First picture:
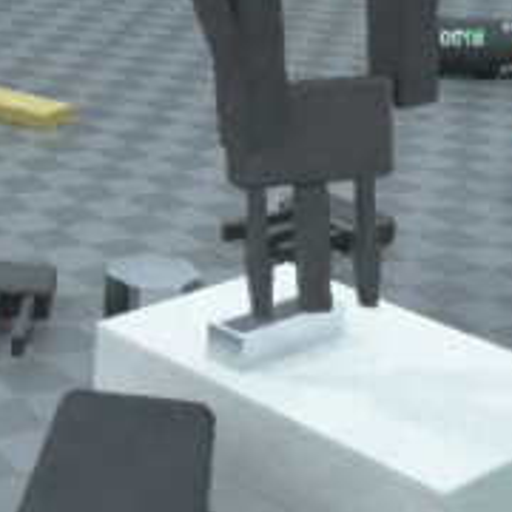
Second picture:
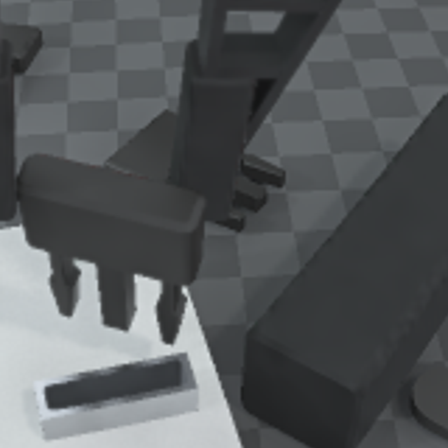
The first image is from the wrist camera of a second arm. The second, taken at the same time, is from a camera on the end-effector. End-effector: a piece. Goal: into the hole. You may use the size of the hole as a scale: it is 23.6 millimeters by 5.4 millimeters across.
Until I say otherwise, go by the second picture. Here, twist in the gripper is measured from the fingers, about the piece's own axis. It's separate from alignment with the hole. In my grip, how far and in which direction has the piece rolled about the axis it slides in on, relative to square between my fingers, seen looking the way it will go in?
21° clockwise
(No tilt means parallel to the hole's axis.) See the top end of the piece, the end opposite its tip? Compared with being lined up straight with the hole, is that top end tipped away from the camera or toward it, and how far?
Toward the camera, 12 degrees.
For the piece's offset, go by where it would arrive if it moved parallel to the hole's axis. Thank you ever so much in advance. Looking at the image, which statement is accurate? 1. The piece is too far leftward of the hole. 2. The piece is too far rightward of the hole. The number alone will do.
2
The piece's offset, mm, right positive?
1.6 mm
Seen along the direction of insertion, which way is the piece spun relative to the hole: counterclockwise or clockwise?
It's spun clockwise.
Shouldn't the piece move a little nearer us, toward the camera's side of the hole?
Yes
